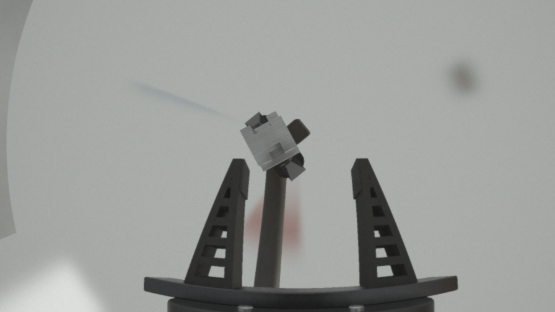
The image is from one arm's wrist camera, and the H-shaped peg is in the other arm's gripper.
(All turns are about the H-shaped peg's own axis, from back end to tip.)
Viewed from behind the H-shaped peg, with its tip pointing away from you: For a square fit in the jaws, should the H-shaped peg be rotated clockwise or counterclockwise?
clockwise

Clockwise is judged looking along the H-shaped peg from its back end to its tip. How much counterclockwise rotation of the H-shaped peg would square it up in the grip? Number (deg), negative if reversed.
-11

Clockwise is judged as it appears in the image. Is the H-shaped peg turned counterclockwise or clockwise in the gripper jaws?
clockwise
